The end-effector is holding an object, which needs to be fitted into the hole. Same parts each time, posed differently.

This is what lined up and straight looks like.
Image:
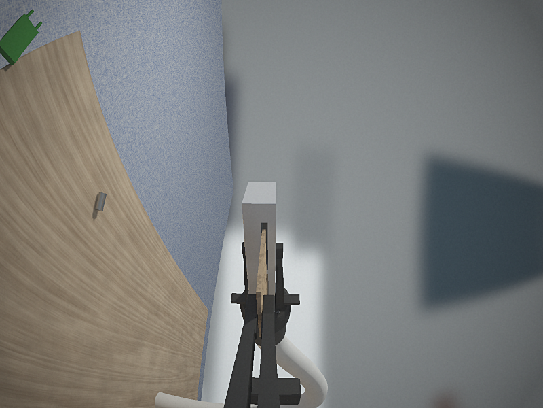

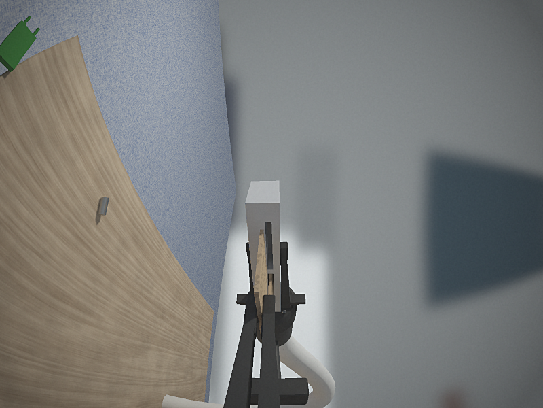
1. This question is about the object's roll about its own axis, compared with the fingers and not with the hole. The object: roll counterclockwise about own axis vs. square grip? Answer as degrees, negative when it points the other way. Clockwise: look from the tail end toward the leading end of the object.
3.1

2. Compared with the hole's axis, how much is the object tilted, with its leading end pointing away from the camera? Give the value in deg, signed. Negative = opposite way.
0.0

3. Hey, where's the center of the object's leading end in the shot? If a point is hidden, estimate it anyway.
(264, 253)

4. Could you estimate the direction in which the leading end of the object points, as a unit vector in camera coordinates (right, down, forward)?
[0.01, -0.45, 0.90]

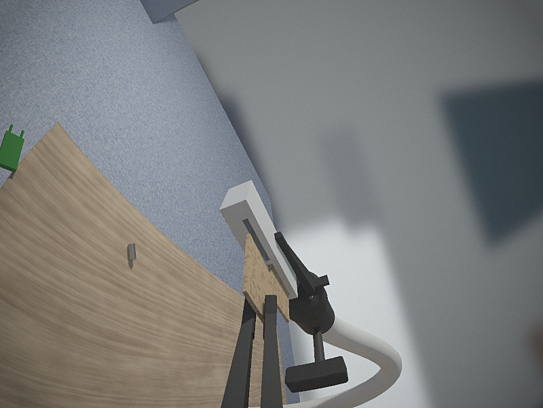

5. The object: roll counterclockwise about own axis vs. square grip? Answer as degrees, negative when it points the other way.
20.5

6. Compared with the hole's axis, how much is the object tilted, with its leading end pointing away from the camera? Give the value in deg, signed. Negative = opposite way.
3.9

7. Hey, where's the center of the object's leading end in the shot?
(259, 256)

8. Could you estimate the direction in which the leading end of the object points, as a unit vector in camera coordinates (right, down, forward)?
[-0.05, -0.39, 0.92]

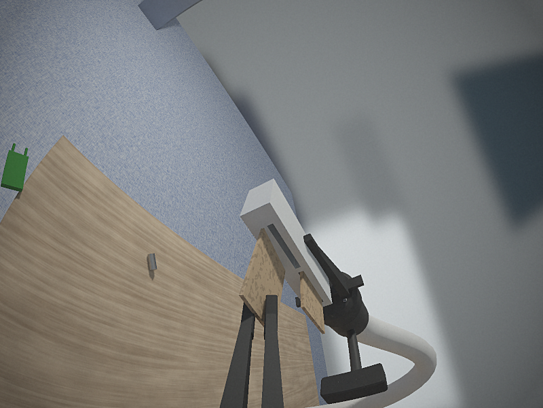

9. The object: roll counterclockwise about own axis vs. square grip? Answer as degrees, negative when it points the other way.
22.1

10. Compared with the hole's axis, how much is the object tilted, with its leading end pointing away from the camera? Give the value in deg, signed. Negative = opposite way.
-2.8

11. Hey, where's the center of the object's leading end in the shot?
(274, 251)

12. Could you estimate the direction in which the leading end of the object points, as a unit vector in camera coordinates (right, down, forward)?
[0.16, -0.50, 0.85]
